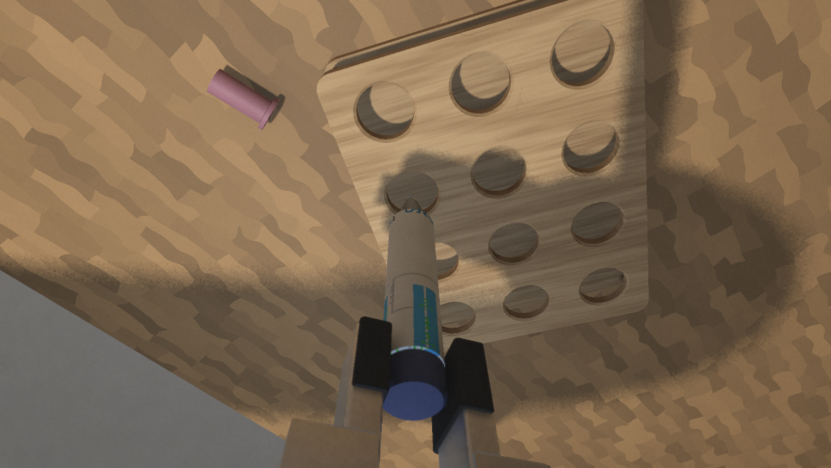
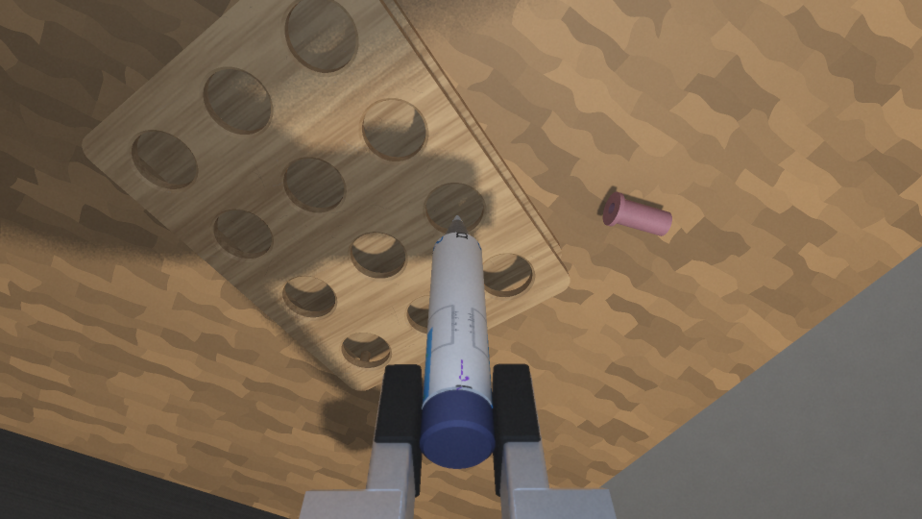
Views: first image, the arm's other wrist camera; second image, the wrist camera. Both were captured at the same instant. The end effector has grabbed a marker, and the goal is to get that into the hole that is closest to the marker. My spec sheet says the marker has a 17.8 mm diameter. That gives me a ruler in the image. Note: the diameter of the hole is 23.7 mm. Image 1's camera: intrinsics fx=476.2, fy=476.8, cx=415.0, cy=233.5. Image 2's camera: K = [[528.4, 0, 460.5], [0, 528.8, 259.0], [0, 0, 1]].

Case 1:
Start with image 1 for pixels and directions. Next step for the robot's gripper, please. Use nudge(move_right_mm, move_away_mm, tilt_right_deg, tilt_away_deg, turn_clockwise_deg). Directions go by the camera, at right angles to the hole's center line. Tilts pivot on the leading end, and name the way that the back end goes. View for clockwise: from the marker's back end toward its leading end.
nudge(0.6, 1.4, 0, 0, 0)
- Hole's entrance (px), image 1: [412, 195]
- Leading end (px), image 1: [411, 195]
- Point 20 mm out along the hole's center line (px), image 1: [412, 219]
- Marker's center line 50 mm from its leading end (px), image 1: [411, 263]
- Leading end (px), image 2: [457, 217]
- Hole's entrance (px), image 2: [454, 211]
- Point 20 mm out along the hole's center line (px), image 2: [454, 237]
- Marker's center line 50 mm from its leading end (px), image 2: [457, 294]
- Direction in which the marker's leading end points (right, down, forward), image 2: [-0.01, -0.56, 0.83]
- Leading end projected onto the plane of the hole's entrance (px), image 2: [457, 214]
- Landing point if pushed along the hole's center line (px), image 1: [411, 192]
